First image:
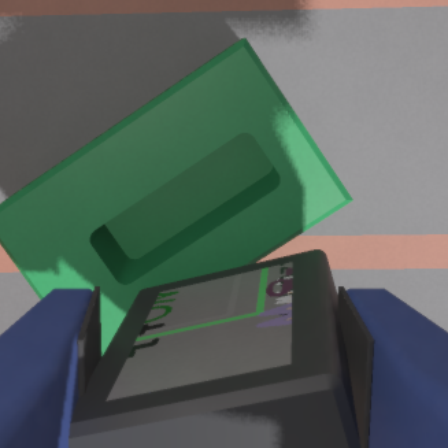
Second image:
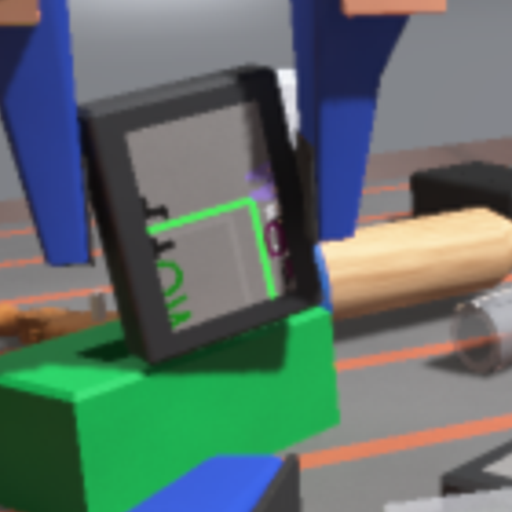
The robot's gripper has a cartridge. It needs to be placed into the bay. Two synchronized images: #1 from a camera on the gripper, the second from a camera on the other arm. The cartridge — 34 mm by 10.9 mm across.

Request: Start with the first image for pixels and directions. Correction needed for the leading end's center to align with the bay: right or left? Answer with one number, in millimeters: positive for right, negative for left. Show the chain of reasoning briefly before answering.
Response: Leading end at (236, 296), bay at (184, 210)
Gap along the axis ≈ 2.8 mm
Pushed straight in, it lands at (235, 290)
Its miss has a component of 52.4 px right
Scale that way ≈ 5.64 px/mm
Offset = 52.4 / 5.64 = 9.3 mm
Answer: -9.3
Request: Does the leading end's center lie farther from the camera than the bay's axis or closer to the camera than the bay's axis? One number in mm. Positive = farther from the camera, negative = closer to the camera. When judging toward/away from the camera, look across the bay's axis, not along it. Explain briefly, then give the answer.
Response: The first image: leading end at (236, 296), bay at (184, 210)
The second image: leading end at (230, 330), bay at (171, 332)
Let g be the gap along the axis, d the offset away from the first image's camera, and s the offset to the right in the first image
s ≈ 9.3 mm
In the first image it looks 13.2 mm out along the axis: 0.23 g + 0.96 d - 0.16 s = 13.2
In the second image it looks -1.0 mm out along the axis: 0.97 g - 0.26 d + 0.01 s = -1.0
Solving: g = 2.8 mm, d = 14.6 mm
Answer: 14.6
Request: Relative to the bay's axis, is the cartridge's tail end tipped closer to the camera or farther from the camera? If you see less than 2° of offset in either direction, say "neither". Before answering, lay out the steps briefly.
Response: If it were straight, the cartridge would be seen about 20° from end-on
It's seen about 23° from end-on
Its tail end leans 23 - 20 = 3° farther from the camera, so its leading end points closer to the camera
Answer: farther
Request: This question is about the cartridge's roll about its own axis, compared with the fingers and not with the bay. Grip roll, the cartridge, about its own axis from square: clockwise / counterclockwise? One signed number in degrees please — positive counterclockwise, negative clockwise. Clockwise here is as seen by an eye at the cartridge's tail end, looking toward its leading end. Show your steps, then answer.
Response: Across its leading end, its midline runs from (151, 314) to (325, 276)
Square in the fingers, that would run from (147, 290) to (328, 301)
So it's rolled about 17° counterclockwise
Answer: 17
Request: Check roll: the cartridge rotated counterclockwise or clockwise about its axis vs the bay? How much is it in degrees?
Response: 18° clockwise
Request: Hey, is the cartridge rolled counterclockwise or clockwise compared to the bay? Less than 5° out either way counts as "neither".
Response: clockwise
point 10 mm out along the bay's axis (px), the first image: (181, 223)
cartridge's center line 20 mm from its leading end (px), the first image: (225, 348)
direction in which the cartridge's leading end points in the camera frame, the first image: [0.15, -0.17, 0.97]
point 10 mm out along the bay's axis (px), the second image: (165, 280)
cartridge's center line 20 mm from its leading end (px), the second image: (206, 224)
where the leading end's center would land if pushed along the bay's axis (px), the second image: (231, 344)
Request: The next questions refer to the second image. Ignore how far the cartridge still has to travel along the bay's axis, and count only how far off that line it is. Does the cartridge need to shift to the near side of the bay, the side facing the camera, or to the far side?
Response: far
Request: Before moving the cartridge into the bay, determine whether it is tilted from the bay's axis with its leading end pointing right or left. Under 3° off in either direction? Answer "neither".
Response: right
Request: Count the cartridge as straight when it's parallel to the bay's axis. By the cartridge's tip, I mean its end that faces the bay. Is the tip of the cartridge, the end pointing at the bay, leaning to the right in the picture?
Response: Yes
